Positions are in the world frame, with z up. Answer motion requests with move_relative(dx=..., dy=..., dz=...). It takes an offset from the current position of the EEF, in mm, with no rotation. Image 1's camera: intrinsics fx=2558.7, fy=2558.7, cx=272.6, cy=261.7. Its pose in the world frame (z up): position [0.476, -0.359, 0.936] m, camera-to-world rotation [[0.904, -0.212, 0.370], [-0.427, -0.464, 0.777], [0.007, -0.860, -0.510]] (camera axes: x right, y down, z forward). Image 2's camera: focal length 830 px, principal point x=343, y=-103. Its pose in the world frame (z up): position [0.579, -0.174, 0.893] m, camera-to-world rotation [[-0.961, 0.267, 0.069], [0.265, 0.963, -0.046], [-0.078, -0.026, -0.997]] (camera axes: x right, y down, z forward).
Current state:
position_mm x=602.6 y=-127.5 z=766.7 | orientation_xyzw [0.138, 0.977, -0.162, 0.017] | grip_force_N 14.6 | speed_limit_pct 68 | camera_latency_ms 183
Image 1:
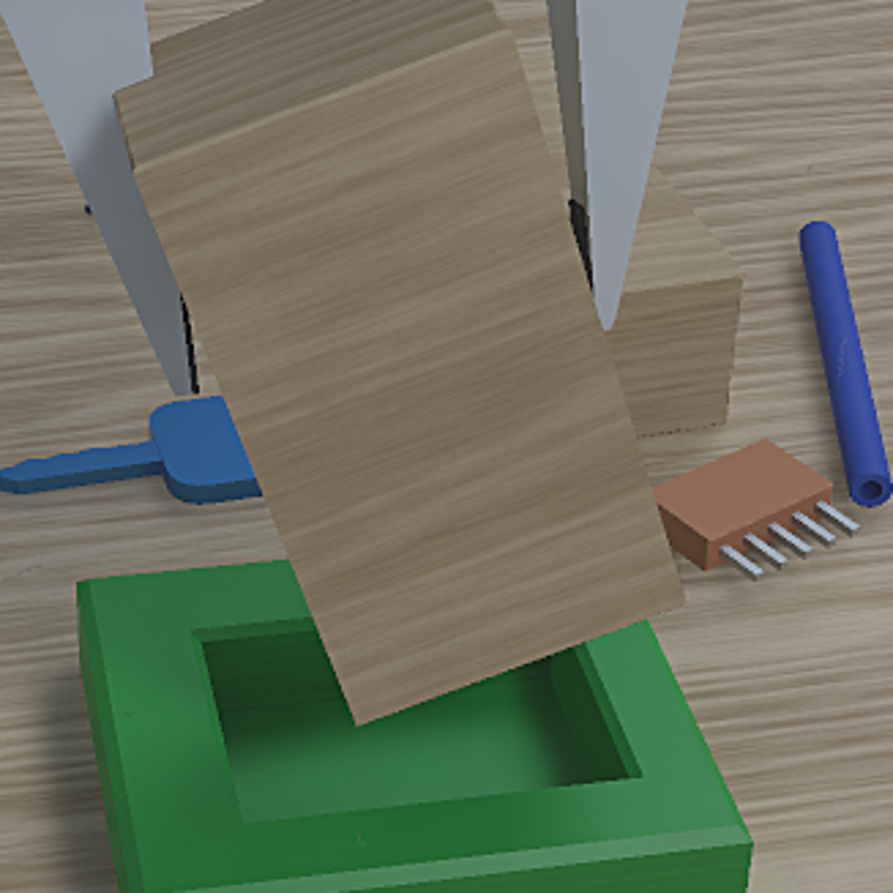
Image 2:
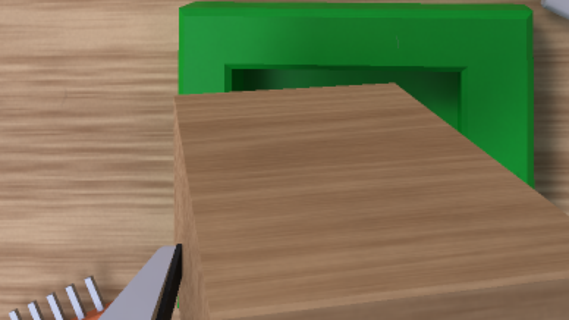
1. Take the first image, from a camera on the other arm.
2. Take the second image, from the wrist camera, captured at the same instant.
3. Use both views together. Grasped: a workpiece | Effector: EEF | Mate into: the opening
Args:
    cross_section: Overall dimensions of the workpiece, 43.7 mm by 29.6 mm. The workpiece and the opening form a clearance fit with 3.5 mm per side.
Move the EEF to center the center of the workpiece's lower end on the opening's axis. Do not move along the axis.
move_relative(dx=-8.6, dy=6.1, dz=0.0)
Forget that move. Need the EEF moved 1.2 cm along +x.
move_relative(dx=12.0, dy=0.0, dz=0.0)
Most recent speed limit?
68%
